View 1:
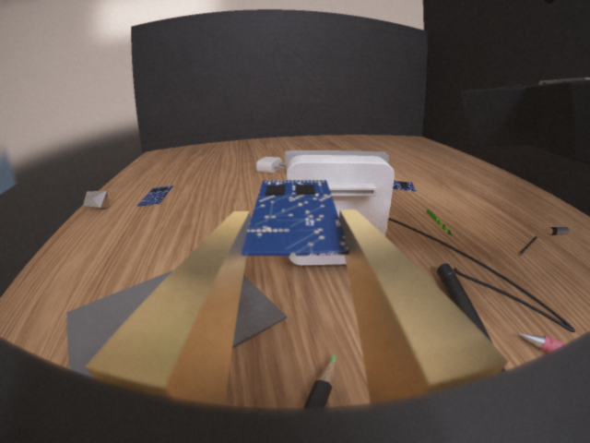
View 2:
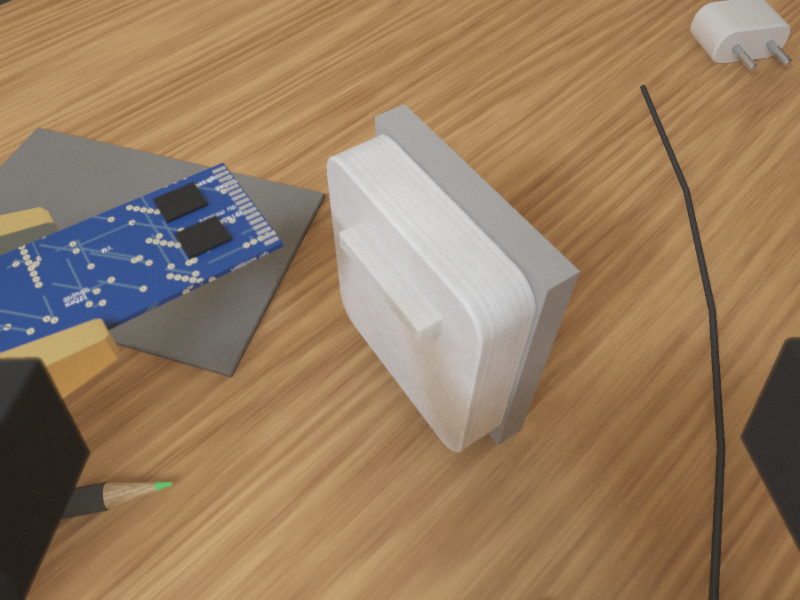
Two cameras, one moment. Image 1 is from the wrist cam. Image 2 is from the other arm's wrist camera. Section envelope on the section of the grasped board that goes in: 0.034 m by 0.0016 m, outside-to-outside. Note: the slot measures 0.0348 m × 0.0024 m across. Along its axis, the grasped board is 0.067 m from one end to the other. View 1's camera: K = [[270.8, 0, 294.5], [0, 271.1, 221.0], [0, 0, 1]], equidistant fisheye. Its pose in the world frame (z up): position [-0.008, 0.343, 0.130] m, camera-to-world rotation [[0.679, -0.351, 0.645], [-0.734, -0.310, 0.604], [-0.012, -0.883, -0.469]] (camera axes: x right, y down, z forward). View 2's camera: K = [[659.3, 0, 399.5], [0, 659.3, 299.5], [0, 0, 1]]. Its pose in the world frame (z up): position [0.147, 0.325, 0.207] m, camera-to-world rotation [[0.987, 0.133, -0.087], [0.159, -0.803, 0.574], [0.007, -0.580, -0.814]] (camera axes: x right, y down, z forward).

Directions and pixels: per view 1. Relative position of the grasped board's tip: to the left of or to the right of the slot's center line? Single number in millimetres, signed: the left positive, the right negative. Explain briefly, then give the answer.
Leading end at (294, 181), slot at (346, 191)
Gap along the axis ≈ 17.3 mm
Pushed straight in, it lands at (294, 171)
Its miss has a component of 45.0 px to the left
Scale that way ≈ 1.66 px/mm
Offset = 45.0 / 1.66 = 27.1 mm
=> +27.1

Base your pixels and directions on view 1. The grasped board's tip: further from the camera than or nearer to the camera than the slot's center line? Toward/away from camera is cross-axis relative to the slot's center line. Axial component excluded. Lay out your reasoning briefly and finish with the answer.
View 1: leading end at (294, 181), slot at (346, 191)
View 2: leading end at (252, 202), slot at (376, 286)
Let g be the gap along the axis, d the offset away from view 1's camera, and s the offset to the right in view 1
s ≈ -27.1 mm
In view 1 it looks -17.1 mm out along the axis: 0.41 g + 0.89 d + 0.18 s = -17.1
In view 2 it looks 18.3 mm out along the axis: 0.95 g + 0.2 d - 0.23 s = 18.3
Solving: g = 17.3 mm, d = -21.7 mm
=> nearer
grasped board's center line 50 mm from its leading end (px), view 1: (295, 227)
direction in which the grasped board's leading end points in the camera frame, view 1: [-0.01, -0.47, 0.88]
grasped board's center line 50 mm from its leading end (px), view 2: (59, 288)
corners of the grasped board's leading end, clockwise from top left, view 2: (223, 162), (283, 242), (283, 246), (224, 166)
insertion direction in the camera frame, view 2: [0.83, -0.45, 0.33]
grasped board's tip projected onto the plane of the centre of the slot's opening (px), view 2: (310, 176)

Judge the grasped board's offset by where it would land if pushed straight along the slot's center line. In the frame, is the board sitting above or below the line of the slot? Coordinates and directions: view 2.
Above
